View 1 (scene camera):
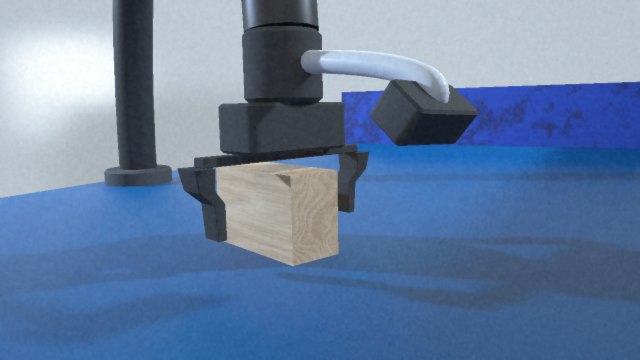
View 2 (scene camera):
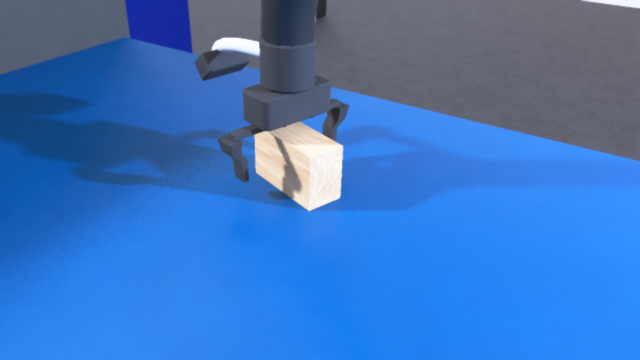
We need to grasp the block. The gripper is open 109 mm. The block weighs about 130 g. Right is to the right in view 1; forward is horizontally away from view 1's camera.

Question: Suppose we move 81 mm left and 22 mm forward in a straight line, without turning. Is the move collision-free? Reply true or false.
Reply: false
